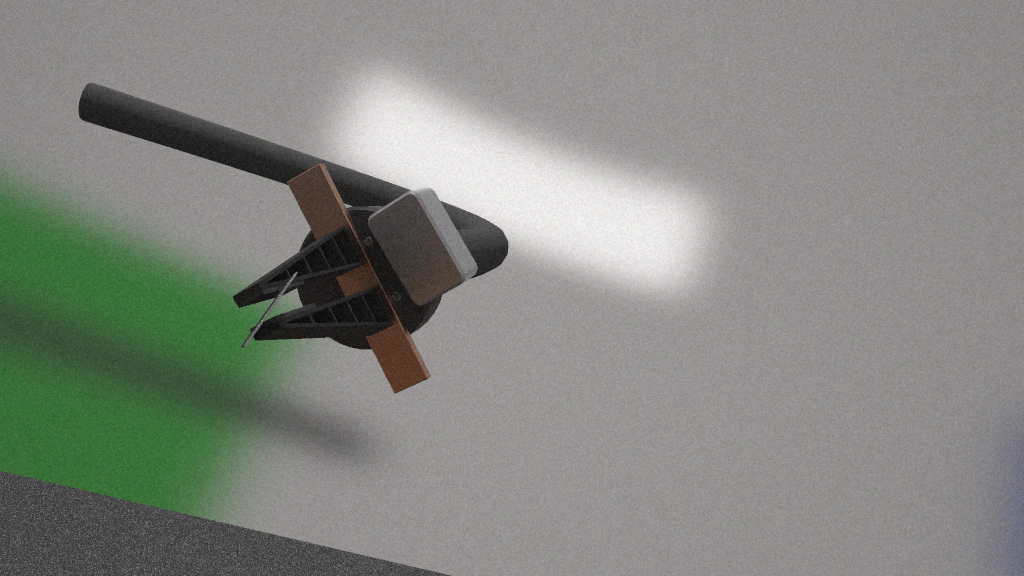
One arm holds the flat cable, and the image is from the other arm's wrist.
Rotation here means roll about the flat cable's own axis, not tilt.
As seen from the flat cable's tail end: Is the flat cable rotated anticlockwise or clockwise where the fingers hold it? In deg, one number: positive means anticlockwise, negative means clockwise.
-32
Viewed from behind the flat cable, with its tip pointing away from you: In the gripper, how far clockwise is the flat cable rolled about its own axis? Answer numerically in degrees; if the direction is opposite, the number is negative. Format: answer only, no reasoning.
32
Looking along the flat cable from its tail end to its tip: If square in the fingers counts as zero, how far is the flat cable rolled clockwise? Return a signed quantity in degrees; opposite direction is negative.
32
